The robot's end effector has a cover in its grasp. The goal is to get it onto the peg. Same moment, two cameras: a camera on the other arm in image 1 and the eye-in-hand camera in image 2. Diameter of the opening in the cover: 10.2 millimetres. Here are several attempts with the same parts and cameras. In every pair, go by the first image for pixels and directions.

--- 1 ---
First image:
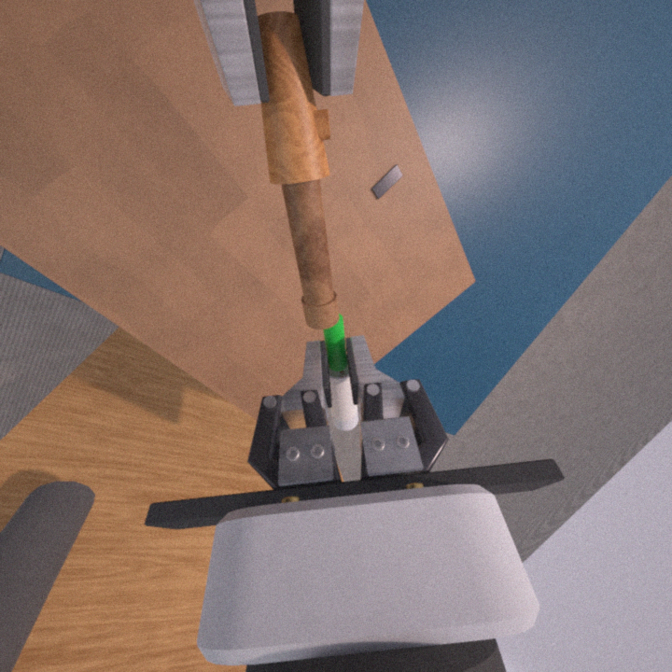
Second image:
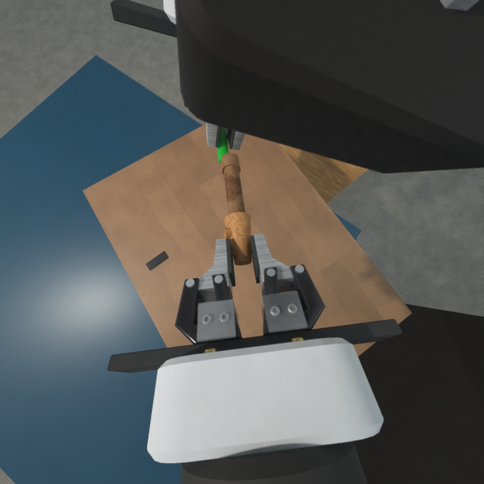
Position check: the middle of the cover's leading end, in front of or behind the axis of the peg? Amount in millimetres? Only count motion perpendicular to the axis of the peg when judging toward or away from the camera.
2.4 mm in front

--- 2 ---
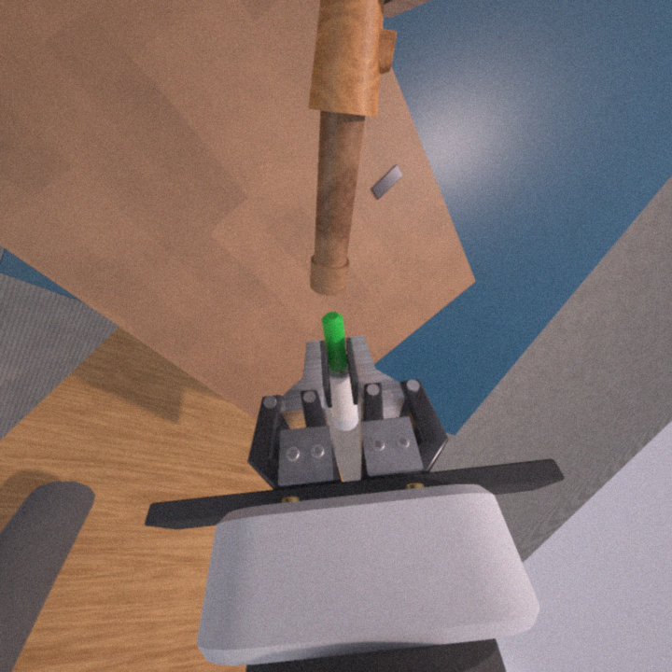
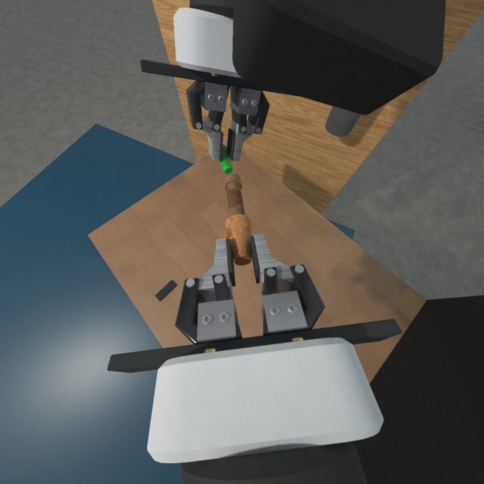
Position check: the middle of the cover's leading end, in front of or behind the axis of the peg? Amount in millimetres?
1.4 mm in front
